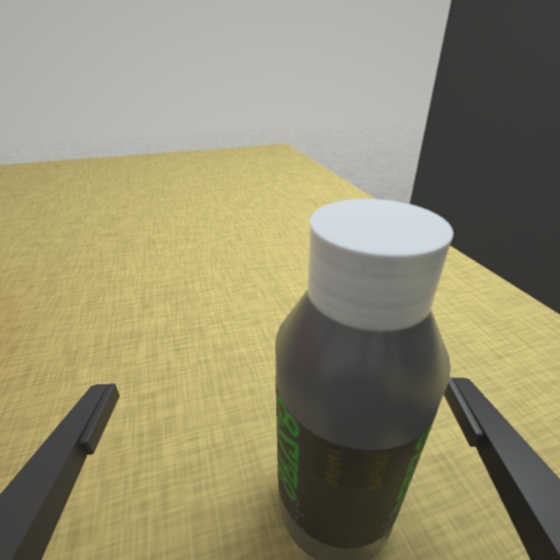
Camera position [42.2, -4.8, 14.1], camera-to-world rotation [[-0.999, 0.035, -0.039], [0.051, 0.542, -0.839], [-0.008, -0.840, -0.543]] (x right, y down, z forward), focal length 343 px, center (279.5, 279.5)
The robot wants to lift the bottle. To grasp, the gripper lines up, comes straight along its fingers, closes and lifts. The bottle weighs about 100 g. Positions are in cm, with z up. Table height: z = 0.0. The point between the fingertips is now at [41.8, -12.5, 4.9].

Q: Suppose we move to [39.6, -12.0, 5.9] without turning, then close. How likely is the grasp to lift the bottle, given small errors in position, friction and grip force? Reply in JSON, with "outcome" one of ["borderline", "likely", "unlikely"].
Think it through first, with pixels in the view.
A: Open fingertips: [177, 378] and [529, 371]
Their height above the table: 5.9 cm
Way in: clear.
The fingers overlap it by 2.9 cm from their tips.
Width at the pads: 4.2 cm
Once gripped, the pads press on it head-on.
Weight: about 100 g
Center of mass: [347, 415]
The pads can hold that.
Answer: {"outcome": "likely"}
